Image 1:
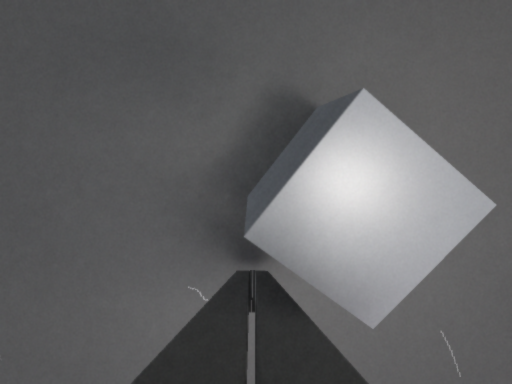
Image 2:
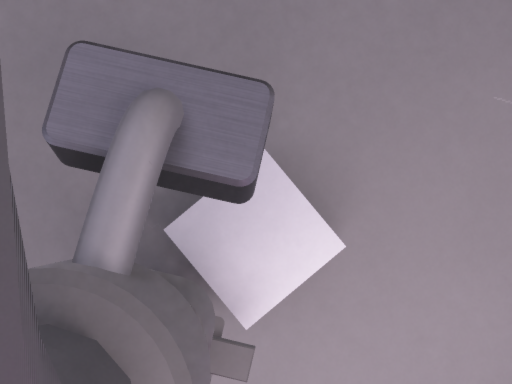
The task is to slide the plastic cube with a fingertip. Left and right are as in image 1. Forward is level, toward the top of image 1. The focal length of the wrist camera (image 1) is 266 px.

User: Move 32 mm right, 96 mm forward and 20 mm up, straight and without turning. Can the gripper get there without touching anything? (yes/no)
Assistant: no
